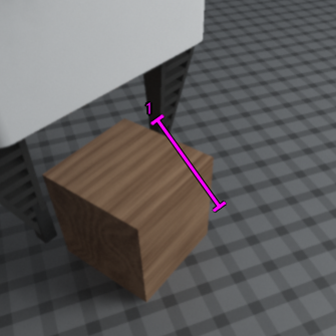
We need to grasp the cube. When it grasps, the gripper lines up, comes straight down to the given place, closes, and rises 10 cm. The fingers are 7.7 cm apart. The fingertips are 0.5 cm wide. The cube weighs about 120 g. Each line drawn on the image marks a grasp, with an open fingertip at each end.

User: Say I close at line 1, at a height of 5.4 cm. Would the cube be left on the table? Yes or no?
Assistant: Yes
